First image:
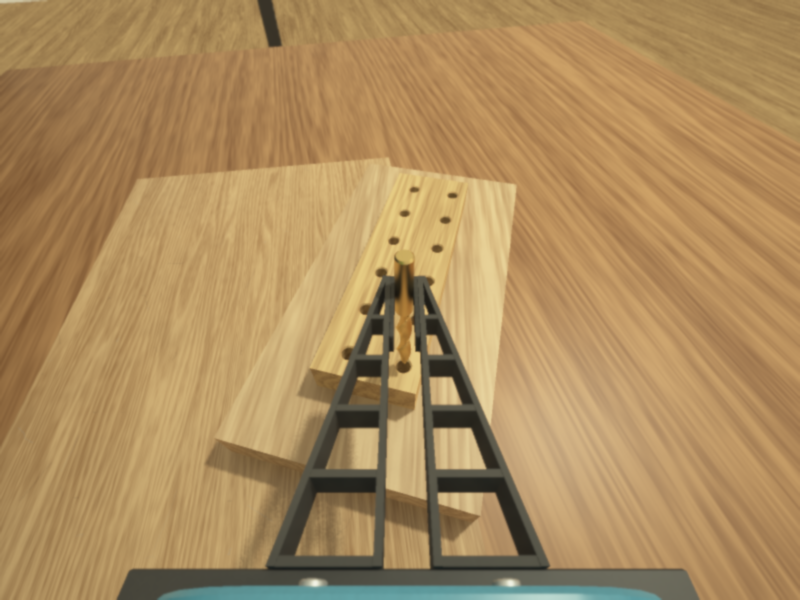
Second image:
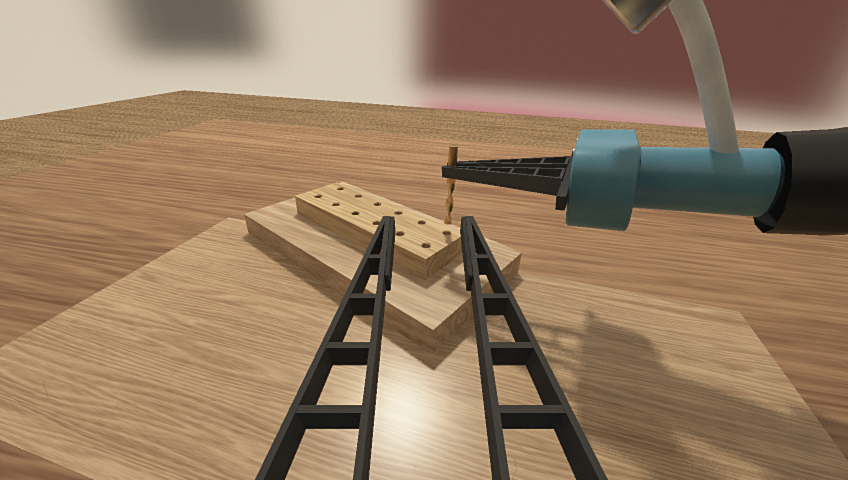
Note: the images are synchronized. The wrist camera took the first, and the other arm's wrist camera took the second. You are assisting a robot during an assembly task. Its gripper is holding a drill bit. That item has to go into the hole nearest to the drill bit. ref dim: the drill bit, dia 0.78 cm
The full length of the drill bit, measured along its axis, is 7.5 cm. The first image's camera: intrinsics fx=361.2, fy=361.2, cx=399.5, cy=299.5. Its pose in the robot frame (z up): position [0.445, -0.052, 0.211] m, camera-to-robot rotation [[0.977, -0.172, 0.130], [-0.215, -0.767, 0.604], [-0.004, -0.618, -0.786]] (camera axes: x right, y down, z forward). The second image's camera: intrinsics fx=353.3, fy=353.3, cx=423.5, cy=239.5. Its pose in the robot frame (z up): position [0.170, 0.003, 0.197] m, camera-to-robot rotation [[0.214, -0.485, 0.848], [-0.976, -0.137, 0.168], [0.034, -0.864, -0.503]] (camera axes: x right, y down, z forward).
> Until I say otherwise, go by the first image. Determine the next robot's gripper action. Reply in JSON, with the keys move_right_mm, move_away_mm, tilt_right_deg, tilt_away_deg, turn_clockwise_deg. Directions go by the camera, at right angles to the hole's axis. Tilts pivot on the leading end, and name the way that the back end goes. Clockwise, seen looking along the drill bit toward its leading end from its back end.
{"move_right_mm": -0.1, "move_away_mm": -0.1, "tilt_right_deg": 0, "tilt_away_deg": 0, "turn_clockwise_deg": 0}
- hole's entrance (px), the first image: (403, 365)
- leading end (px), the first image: (403, 357)
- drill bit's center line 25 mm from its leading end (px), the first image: (403, 330)
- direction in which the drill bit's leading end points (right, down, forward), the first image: [0.00, 0.62, 0.79]
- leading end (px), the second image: (447, 223)
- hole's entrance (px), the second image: (447, 232)
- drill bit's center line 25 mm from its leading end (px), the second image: (449, 199)
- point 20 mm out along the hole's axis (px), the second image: (448, 213)
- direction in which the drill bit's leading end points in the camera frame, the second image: [-0.03, 0.86, 0.50]
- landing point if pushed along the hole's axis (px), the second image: (447, 232)
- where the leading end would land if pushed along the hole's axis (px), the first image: (403, 365)
